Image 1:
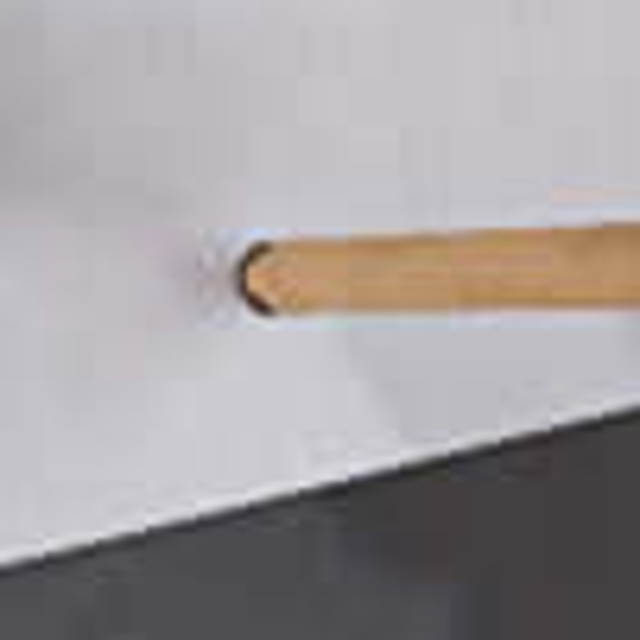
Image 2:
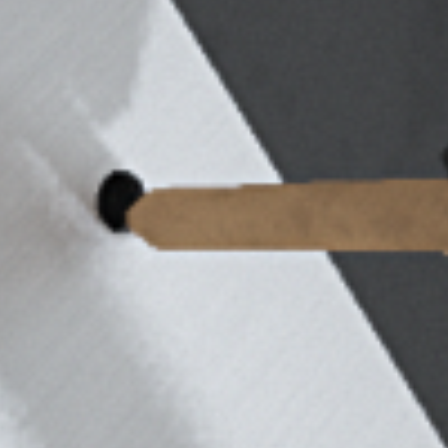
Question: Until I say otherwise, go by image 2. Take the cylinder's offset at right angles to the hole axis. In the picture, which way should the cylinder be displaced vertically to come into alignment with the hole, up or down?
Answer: Up
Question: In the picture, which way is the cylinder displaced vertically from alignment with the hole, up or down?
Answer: Down
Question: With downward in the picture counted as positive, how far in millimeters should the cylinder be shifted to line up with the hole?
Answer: -1.5 mm
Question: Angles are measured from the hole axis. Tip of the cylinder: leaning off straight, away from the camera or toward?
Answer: Away
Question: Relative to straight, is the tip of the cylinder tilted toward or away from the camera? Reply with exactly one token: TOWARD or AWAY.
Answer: AWAY
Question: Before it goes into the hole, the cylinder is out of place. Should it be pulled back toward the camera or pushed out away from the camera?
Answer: Pulled back
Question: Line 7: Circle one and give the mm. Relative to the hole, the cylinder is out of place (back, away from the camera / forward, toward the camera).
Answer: Back, away from the camera, 0.9 mm
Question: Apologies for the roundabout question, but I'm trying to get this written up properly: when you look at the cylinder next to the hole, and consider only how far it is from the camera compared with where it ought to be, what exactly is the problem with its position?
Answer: It's too far from the camera
